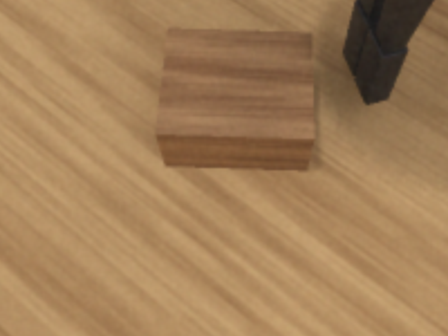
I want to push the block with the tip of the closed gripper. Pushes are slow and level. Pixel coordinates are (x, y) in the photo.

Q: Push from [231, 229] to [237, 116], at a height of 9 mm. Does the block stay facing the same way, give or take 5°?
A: Yes
